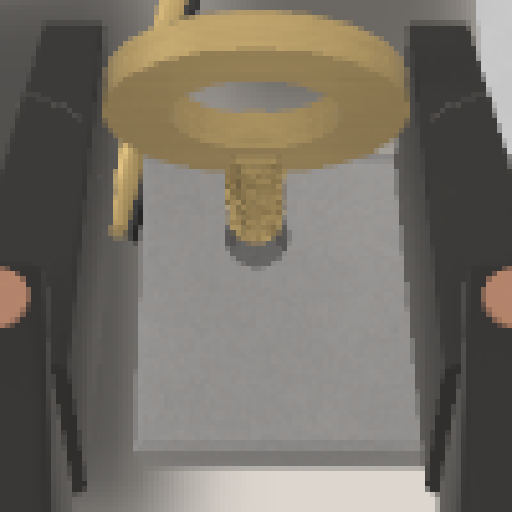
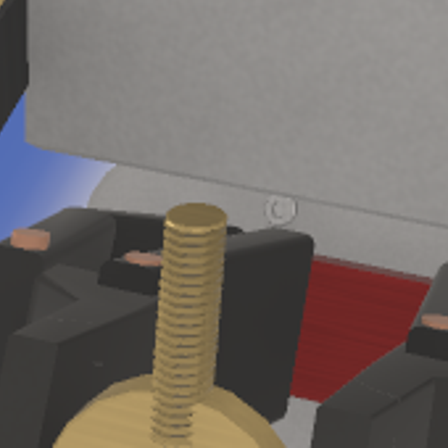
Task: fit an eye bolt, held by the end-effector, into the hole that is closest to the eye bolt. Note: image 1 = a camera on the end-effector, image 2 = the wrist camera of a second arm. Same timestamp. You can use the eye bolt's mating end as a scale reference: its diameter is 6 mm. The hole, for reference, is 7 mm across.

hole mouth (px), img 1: (257, 235)
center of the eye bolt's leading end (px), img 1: (255, 216)
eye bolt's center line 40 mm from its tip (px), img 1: (256, 47)
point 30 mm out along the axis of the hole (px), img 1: (257, 162)
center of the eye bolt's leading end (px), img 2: (196, 214)
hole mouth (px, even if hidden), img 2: (202, 131)
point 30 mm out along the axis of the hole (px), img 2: (191, 421)
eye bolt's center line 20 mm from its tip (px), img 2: (180, 419)
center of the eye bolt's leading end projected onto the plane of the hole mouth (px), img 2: (199, 131)
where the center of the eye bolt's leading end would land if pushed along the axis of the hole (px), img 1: (255, 234)

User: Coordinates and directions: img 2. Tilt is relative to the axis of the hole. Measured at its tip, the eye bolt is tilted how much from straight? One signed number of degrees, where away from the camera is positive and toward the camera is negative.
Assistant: +6°

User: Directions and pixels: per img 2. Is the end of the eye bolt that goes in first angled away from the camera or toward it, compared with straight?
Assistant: away

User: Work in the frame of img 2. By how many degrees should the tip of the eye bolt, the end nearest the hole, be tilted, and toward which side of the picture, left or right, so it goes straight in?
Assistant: 2° to the left

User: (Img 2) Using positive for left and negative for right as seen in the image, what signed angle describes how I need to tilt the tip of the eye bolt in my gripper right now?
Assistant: 2°
